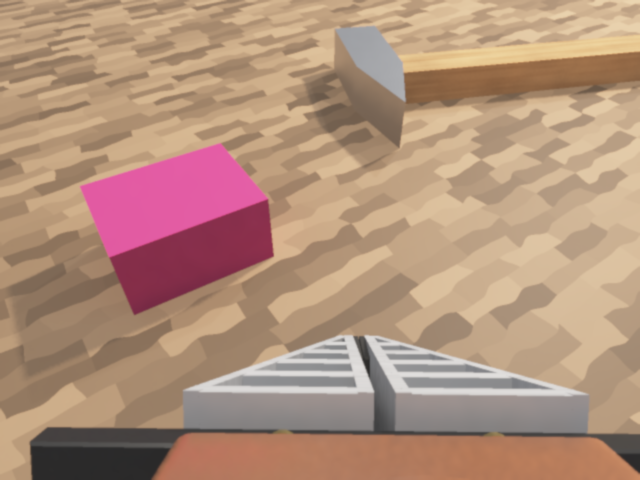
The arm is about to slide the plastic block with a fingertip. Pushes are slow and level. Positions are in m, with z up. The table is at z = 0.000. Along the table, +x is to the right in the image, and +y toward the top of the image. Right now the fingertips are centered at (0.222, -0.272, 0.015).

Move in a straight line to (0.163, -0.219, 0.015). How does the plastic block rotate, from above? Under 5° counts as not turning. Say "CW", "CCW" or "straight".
straight

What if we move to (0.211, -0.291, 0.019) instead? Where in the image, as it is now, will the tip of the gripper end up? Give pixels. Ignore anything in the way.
(323, 402)
